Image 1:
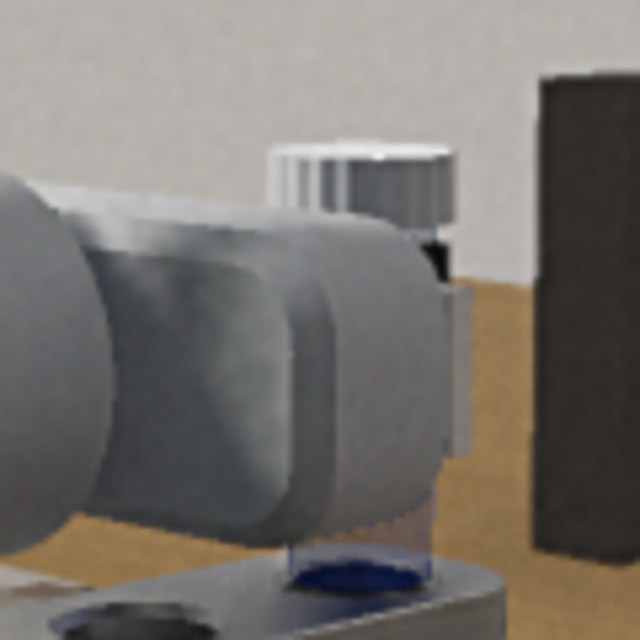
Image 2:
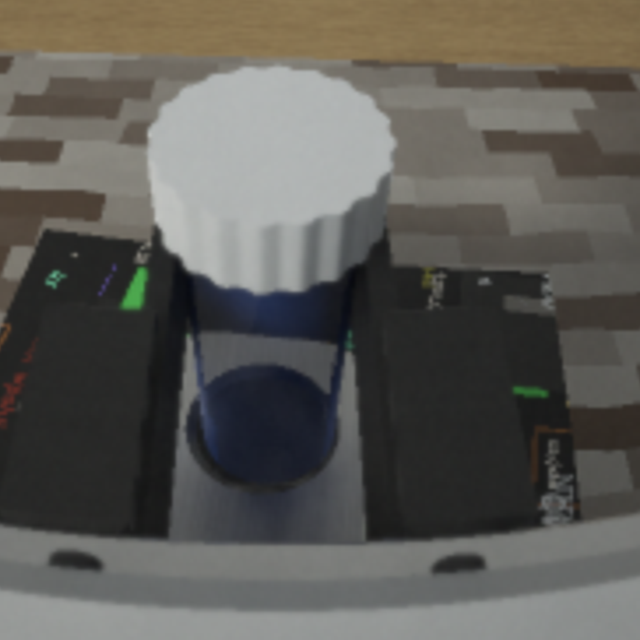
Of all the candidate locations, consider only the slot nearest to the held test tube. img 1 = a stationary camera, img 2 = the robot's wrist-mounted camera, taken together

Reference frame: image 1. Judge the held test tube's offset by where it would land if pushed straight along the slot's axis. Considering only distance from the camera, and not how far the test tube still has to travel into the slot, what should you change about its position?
Move it farther from the camera
